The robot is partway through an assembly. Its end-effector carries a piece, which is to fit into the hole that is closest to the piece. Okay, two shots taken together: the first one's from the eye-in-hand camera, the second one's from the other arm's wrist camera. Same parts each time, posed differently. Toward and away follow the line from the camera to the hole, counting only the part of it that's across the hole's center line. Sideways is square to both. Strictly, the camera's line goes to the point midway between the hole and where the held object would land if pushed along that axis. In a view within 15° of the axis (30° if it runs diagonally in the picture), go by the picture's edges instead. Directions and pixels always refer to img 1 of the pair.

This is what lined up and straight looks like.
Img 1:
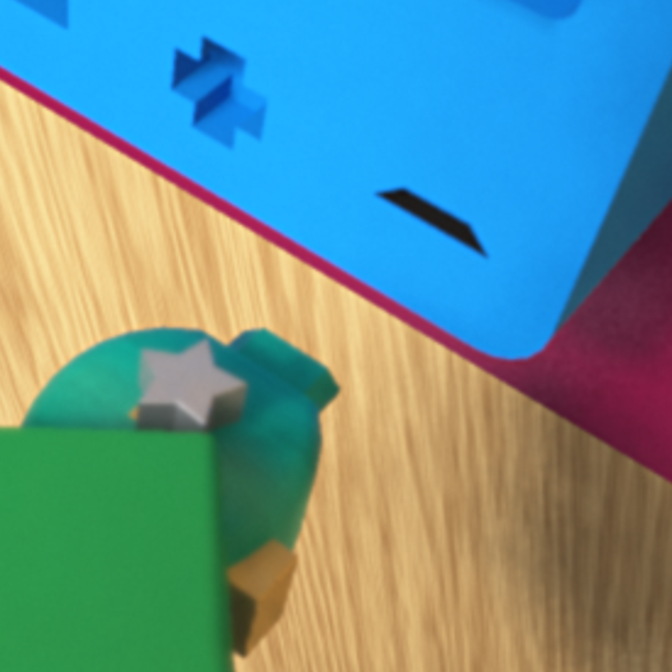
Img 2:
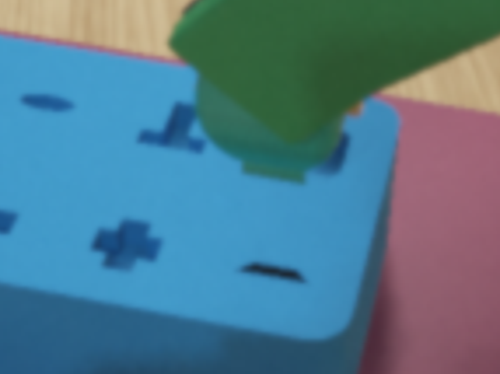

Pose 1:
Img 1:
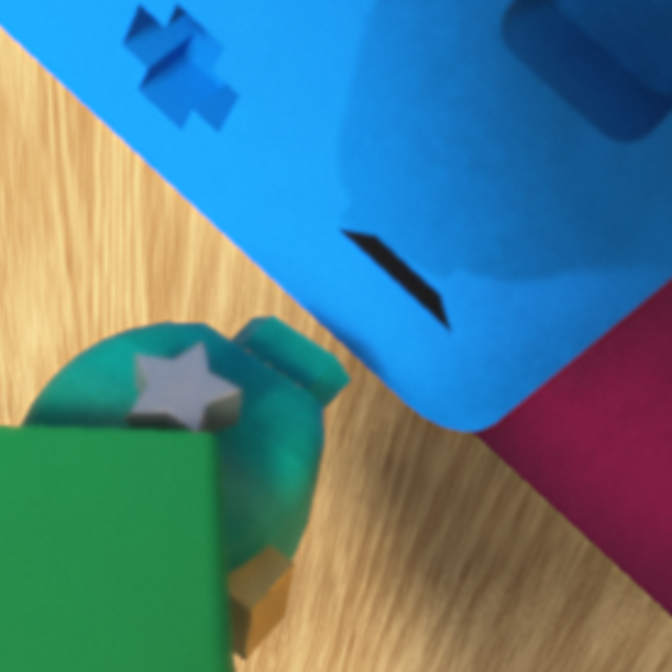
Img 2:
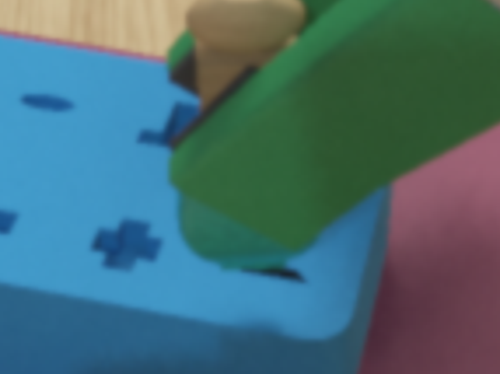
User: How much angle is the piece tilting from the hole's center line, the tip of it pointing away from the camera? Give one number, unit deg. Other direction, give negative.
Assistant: -5
